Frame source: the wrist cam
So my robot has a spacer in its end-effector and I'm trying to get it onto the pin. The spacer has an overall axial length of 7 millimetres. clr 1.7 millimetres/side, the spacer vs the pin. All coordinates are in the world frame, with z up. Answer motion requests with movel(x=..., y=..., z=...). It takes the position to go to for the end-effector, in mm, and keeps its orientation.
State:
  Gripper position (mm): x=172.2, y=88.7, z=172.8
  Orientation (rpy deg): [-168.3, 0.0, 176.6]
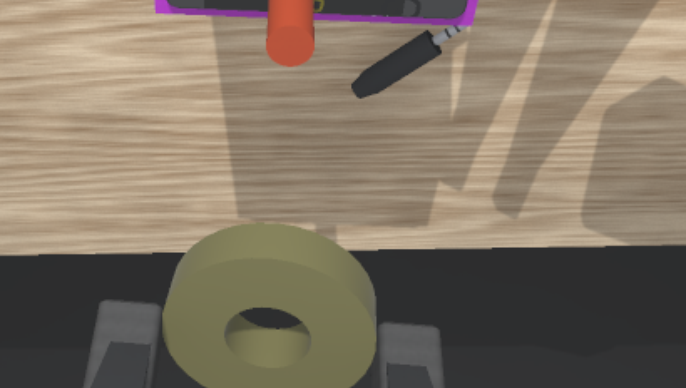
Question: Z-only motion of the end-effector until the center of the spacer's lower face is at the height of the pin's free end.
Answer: movel(x=172.2, y=88.7, z=133.5)

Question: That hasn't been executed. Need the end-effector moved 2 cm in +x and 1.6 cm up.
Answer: movel(x=192.2, y=88.7, z=188.8)
